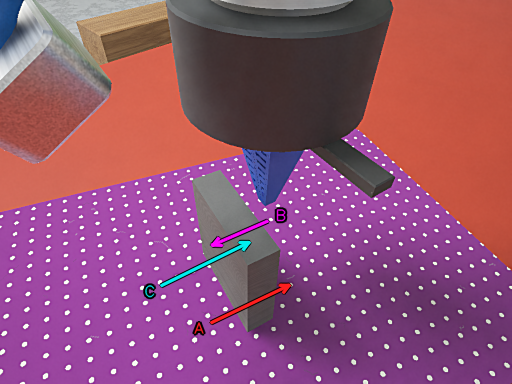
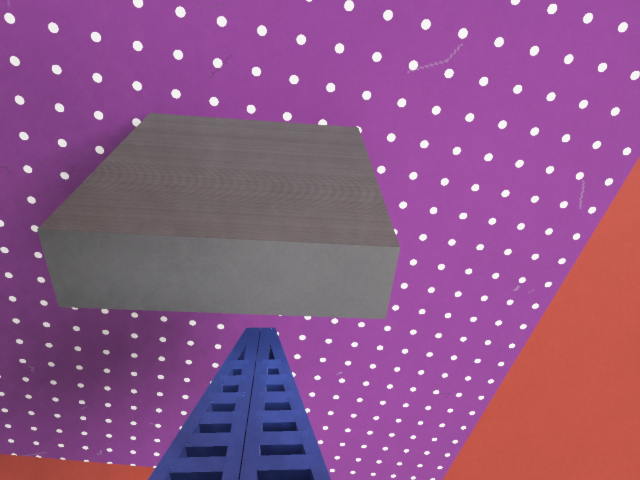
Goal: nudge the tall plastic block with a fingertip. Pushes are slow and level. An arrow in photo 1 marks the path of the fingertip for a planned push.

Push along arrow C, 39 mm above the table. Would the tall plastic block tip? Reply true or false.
true

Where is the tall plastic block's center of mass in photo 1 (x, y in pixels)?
(233, 251)
